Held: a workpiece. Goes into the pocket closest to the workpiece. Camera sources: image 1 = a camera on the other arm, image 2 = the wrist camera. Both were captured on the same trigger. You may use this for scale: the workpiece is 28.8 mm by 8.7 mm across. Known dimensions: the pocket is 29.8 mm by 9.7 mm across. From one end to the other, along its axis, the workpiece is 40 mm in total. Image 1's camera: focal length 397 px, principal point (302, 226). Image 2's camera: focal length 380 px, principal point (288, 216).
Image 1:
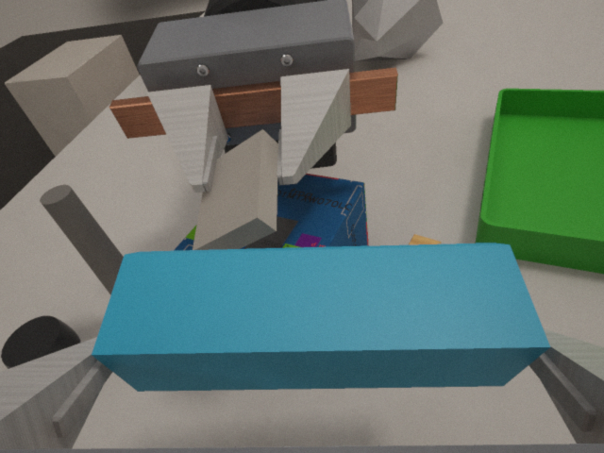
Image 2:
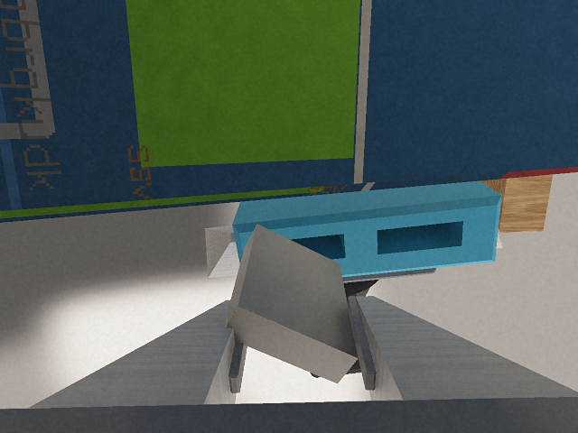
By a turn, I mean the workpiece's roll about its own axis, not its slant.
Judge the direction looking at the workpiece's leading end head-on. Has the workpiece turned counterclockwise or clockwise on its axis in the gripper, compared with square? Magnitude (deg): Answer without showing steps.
Counterclockwise, 30°
